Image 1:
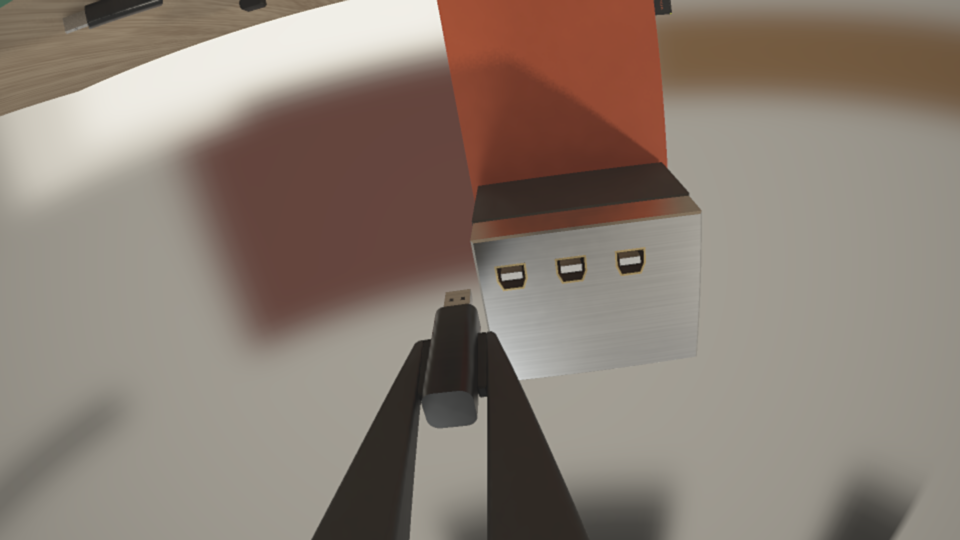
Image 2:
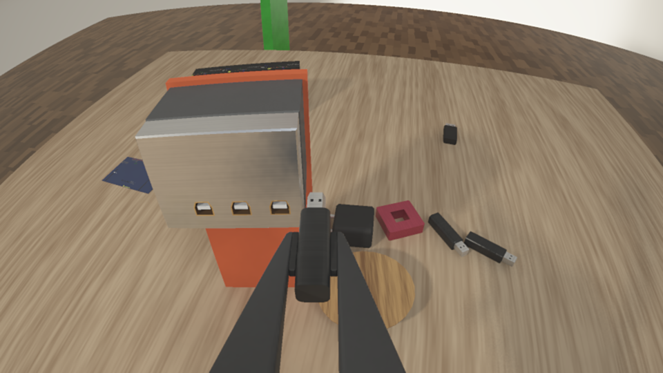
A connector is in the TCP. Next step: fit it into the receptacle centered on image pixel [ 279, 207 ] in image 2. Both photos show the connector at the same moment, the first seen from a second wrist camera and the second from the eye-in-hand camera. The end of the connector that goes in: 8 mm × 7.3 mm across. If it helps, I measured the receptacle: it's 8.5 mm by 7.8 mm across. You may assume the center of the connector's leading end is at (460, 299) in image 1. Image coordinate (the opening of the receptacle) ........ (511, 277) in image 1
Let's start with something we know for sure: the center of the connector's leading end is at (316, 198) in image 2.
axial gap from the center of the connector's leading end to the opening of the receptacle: 0.3 mm
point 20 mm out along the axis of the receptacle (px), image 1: (511, 312)
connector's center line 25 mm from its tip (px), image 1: (455, 345)
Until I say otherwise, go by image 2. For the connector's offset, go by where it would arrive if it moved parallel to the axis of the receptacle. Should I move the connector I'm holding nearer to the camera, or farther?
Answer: I should move it farther.
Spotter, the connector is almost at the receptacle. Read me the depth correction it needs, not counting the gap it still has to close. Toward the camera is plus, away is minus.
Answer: -7.3 mm
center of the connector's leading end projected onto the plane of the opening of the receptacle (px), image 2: (316, 197)
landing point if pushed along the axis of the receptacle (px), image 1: (460, 299)
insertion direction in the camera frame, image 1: [0.06, -0.45, 0.89]
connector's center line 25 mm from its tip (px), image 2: (314, 239)
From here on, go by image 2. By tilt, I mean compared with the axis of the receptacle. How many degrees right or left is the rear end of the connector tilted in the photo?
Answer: 2.0° left.
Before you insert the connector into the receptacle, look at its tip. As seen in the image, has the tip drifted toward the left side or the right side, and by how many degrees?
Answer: The right side, 2.0 degrees
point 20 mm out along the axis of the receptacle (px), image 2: (276, 239)
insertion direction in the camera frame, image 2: [-0.03, -0.62, 0.79]
